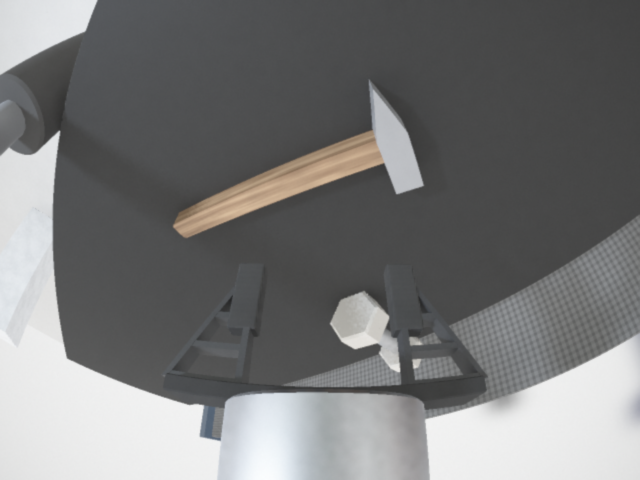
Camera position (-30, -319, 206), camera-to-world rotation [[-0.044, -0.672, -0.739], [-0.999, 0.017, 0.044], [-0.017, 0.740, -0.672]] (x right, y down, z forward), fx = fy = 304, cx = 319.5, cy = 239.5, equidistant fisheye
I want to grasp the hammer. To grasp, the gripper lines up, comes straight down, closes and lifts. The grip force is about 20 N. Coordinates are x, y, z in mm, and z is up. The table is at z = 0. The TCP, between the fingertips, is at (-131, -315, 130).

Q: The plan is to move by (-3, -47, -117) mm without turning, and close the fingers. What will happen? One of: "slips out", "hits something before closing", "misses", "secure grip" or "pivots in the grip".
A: secure grip

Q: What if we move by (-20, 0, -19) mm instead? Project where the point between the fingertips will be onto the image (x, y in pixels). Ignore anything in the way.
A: (327, 261)

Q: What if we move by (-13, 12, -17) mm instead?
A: (302, 257)

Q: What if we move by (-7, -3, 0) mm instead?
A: (334, 279)

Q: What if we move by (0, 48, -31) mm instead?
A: (229, 220)

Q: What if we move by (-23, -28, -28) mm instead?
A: (379, 252)

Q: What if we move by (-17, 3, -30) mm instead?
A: (321, 243)

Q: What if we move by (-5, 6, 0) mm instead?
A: (312, 277)

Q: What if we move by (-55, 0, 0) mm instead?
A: (328, 328)
